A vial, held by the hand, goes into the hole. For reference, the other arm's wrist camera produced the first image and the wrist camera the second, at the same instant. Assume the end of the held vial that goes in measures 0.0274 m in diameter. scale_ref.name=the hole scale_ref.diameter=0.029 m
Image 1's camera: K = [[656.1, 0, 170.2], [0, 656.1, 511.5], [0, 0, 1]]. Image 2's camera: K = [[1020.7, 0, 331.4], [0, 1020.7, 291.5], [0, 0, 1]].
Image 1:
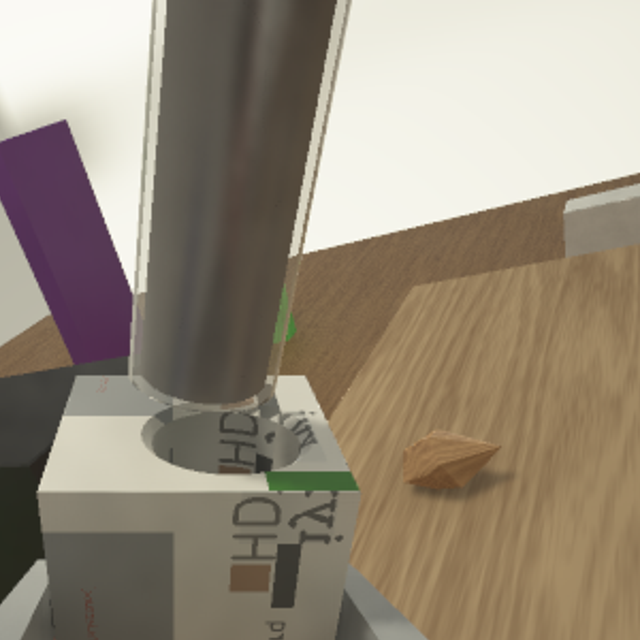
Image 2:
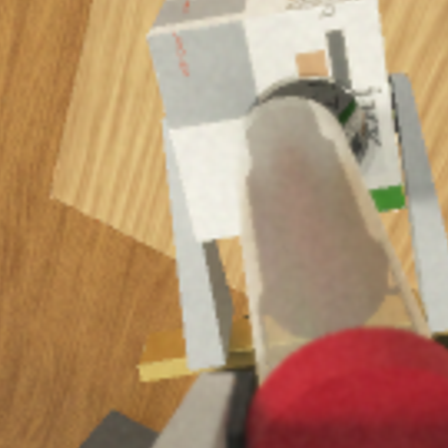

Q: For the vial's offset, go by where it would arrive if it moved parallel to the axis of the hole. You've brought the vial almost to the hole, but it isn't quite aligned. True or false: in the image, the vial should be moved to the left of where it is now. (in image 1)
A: False

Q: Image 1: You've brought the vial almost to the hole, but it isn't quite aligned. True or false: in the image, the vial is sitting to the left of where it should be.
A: True

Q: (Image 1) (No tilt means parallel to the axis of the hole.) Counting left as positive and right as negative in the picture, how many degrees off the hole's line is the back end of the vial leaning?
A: -5.5°
